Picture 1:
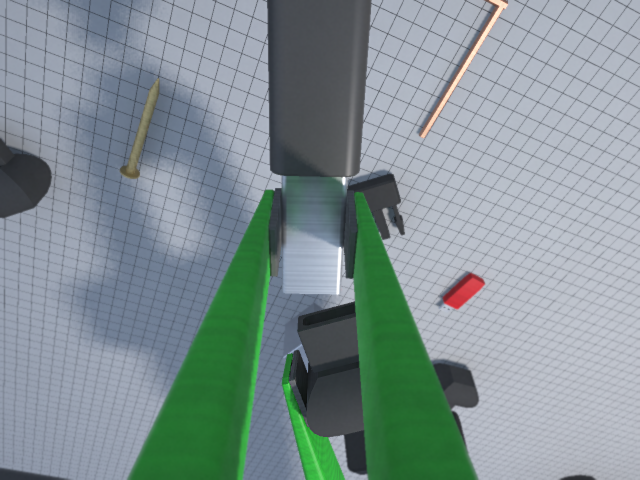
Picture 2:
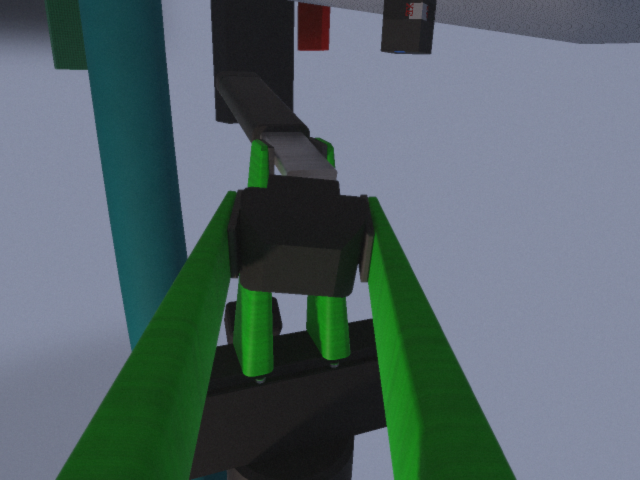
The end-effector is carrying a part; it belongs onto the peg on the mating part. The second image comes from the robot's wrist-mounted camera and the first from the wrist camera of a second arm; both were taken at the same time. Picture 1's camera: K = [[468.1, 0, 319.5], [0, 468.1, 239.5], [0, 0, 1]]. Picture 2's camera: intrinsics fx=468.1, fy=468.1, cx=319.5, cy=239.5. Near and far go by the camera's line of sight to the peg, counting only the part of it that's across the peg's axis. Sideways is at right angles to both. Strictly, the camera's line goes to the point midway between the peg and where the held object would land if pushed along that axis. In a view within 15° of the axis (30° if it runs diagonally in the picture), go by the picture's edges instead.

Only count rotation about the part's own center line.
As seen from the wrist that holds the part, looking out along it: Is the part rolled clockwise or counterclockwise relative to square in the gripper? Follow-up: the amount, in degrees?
clockwise, 3 degrees
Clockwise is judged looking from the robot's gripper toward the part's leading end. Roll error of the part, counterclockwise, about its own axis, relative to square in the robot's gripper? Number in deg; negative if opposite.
-3
